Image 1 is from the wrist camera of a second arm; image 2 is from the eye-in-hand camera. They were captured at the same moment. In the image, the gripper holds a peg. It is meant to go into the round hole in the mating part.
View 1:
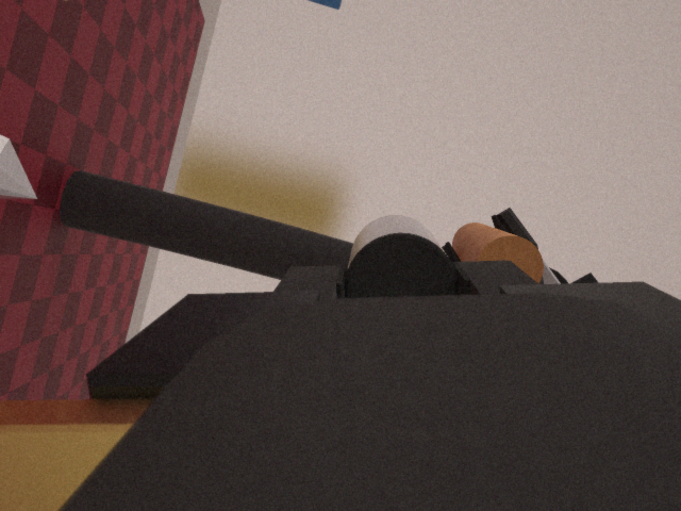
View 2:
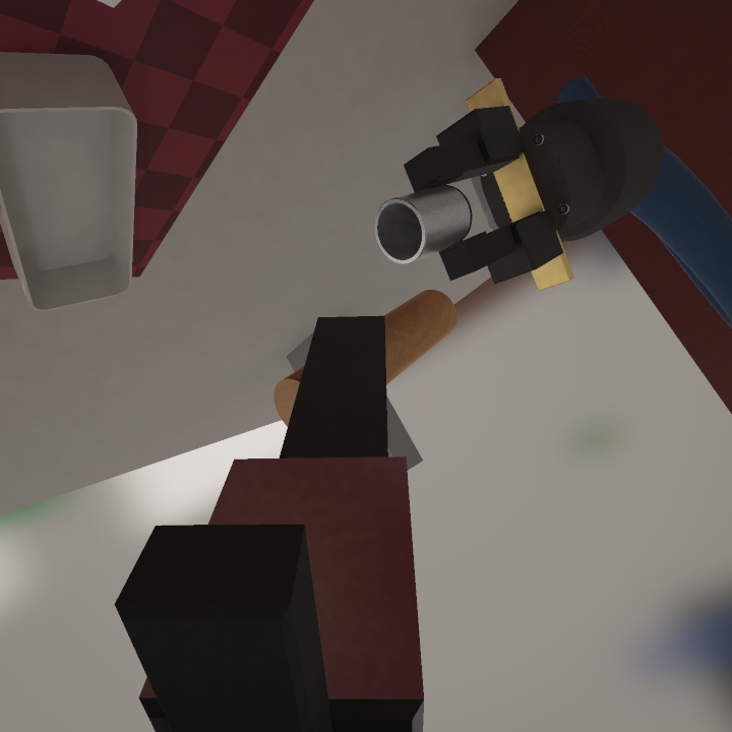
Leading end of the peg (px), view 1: [509, 268]
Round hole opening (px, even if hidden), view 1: [394, 258]
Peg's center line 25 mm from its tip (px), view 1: [494, 257]
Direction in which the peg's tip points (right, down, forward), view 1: [-0.12, 0.11, -0.99]
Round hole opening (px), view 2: [398, 232]
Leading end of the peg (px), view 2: [434, 313]
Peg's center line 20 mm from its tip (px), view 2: [406, 333]
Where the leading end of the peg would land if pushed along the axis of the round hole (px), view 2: [442, 309]
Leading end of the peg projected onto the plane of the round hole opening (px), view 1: [514, 272]
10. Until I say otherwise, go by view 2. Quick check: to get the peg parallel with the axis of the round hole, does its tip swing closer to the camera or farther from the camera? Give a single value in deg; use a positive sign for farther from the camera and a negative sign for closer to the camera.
-5
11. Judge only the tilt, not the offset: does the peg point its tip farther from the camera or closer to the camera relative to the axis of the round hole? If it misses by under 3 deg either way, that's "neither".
Farther
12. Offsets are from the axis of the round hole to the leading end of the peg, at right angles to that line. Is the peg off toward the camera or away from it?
toward
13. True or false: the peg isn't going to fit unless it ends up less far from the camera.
False
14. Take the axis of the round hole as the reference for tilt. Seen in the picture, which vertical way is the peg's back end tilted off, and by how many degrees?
Down, 3°
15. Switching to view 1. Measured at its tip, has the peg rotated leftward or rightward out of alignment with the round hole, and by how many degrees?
Leftward, 3°
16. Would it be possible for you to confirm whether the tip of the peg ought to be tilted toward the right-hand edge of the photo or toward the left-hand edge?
It ought to be tilted toward the right-hand edge.
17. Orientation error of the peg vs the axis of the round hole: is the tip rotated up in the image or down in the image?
Up
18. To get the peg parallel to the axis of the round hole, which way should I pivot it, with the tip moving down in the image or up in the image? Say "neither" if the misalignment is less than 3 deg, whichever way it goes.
Down
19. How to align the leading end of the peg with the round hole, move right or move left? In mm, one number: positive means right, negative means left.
-32.6
